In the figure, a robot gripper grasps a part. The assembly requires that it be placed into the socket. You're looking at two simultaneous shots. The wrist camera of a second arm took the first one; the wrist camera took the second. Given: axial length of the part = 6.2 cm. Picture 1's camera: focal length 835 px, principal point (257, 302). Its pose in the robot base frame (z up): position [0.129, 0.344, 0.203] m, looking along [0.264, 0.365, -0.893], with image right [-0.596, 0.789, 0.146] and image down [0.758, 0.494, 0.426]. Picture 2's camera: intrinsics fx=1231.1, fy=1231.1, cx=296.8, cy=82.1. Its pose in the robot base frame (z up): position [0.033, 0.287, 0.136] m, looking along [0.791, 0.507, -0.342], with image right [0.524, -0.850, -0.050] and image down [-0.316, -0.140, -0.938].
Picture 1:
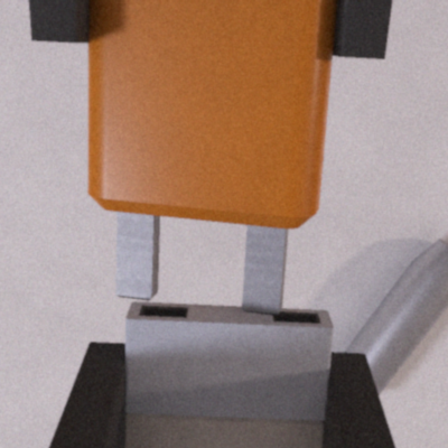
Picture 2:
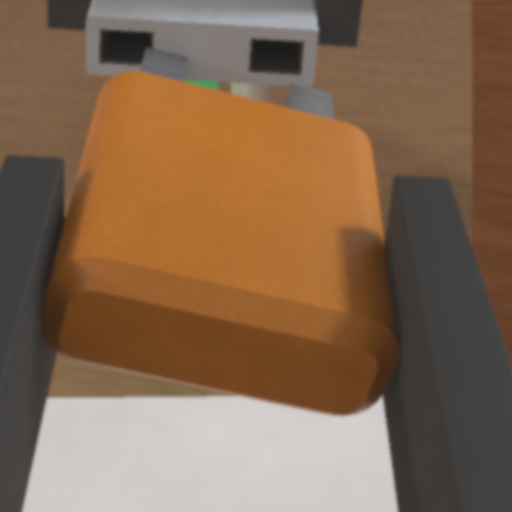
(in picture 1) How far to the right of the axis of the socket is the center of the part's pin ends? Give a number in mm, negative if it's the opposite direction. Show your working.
Tip at (198, 303), socket at (230, 314)
Gap along the axis ≈ 0.3 mm
Pushed straight in, it lands at (198, 305)
Its miss has a component of 31.8 px to the left
Scale that way ≈ 5.93 px/mm
Offset = 31.8 / 5.93 = 5.4 mm
Answer: -5.4
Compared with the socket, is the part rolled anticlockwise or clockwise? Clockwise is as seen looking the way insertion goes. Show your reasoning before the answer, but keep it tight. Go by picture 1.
Across its tip, its midline runs from (119, 294) to (280, 313)
Matched to the socket, that would run from (115, 299) to (281, 308)
So it's rolled about 12° clockwise
Answer: clockwise
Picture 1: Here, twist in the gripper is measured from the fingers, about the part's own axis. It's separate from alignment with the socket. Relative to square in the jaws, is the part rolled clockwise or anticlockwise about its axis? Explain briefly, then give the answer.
Across its tip, its midline runs from (119, 294) to (280, 313)
Square in the fingers, that would run from (115, 299) to (281, 308)
So it's rolled about 12° clockwise
Answer: clockwise
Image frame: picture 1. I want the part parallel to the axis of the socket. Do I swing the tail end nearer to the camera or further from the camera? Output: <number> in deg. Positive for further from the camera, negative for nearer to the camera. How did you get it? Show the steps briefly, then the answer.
If it were straight, the part would be seen about 72° from end-on
It's seen about 72° from end-on
Its tail end leans 72 - 72 = 0°
Answer: 0
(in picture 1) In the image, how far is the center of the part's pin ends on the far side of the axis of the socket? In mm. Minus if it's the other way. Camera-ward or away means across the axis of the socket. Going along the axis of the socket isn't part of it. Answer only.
4.2
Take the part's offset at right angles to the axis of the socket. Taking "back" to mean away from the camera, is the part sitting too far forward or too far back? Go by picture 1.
too far back
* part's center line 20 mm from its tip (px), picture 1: (204, 187)
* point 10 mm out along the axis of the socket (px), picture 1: (233, 256)
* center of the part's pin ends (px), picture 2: (236, 80)
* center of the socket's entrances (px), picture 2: (201, 52)
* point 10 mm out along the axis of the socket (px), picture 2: (198, 83)
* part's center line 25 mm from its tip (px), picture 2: (231, 168)
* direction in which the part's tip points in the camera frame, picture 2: [-0.02, -0.46, 0.89]
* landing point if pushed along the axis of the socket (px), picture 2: (236, 79)
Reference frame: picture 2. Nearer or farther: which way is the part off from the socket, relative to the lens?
Farther
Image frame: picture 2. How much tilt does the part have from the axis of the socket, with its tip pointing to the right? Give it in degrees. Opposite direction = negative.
0
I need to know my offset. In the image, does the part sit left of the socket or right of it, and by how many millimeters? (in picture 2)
Right of it, 5.4 mm
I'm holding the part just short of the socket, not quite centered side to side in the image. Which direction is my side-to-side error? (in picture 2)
Rightward.
